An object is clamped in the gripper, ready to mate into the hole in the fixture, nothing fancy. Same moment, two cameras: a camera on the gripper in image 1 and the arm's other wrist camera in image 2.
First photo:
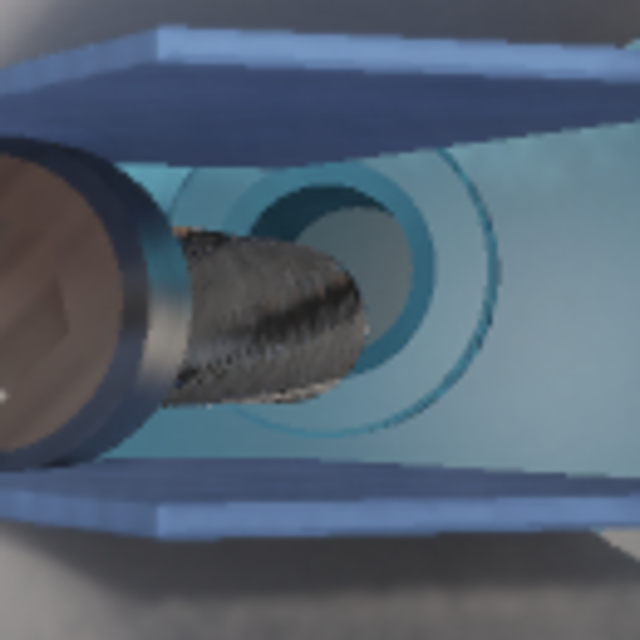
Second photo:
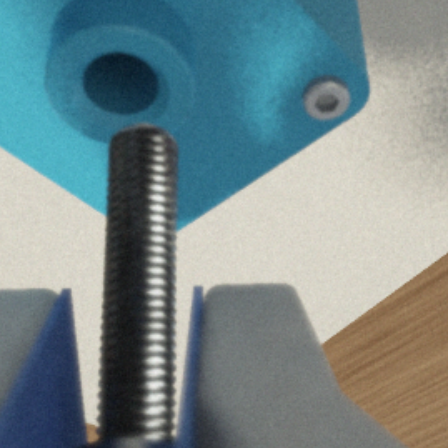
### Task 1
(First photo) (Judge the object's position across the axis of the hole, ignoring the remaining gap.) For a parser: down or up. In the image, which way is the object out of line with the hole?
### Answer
down
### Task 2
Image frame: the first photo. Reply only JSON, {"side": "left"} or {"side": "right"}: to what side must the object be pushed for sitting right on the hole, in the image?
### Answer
{"side": "right"}
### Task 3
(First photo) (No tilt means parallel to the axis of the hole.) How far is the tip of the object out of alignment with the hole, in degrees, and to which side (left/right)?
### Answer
10 degrees, right
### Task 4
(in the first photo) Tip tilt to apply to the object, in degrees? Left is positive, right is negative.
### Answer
+10°
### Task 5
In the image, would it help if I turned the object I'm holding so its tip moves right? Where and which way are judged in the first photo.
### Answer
No
